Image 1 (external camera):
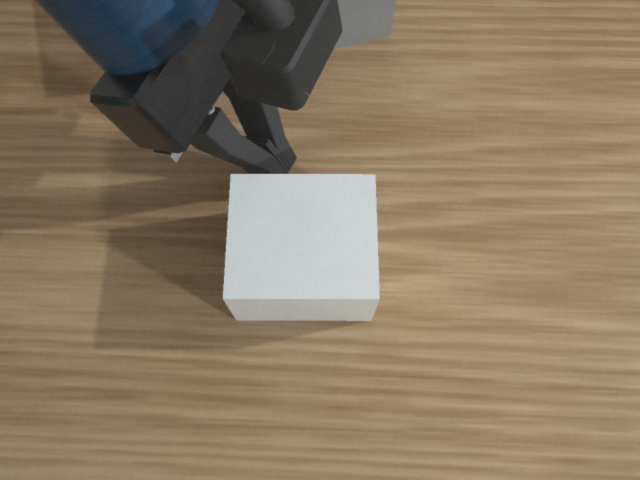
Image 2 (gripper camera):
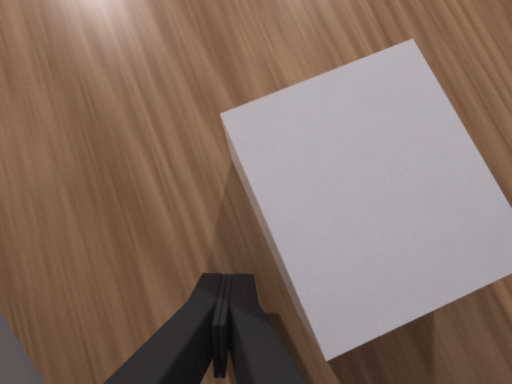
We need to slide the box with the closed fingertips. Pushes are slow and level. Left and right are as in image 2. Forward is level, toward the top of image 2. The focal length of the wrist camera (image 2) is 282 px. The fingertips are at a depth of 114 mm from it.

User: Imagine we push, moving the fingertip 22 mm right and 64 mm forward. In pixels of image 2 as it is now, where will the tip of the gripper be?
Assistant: (280, 144)

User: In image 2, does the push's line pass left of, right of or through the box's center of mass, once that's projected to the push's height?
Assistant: Left of it

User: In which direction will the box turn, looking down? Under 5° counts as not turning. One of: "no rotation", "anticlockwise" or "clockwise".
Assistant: clockwise

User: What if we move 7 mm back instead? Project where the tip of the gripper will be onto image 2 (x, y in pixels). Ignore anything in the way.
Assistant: (226, 315)
